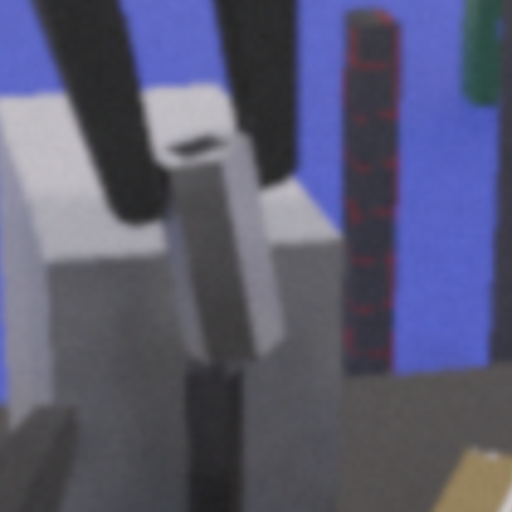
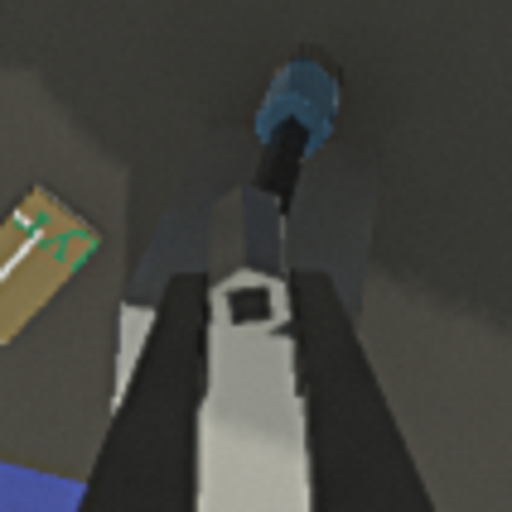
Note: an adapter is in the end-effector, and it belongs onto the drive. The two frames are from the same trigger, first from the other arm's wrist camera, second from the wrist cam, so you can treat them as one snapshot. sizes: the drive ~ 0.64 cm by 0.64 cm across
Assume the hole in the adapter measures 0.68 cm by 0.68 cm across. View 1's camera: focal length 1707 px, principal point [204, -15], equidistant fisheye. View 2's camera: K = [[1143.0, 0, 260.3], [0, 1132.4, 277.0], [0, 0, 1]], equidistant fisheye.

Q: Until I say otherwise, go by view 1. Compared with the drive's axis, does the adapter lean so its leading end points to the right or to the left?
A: right
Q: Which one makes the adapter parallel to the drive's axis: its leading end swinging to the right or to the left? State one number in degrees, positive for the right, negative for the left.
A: -9
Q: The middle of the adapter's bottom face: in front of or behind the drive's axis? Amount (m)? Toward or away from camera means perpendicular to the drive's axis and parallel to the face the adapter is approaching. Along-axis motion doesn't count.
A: in front, 0.0021 m
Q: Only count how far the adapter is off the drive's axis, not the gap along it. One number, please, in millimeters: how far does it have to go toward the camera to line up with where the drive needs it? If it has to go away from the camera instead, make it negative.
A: -2.1 mm
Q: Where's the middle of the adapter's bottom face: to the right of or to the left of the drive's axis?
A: right
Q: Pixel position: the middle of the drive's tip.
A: [214, 357]
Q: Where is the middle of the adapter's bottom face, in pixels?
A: [235, 344]
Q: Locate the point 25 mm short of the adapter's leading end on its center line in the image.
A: [203, 173]
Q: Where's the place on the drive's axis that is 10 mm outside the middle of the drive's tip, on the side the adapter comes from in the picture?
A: [214, 289]
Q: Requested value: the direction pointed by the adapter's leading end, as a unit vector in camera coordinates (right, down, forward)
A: [0.17, 0.95, 0.24]
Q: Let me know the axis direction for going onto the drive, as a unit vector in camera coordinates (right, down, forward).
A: [0.01, 0.98, 0.21]
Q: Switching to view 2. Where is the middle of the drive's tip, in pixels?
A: [261, 223]
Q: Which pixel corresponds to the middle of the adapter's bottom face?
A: [247, 216]
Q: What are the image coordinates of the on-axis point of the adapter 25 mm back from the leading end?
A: [249, 292]
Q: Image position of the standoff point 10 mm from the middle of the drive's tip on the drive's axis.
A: [252, 250]
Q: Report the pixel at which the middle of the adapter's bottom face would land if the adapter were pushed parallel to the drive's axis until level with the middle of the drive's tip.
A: [250, 208]
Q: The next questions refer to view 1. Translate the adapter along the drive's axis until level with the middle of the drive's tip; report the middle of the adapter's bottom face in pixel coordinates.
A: [235, 363]
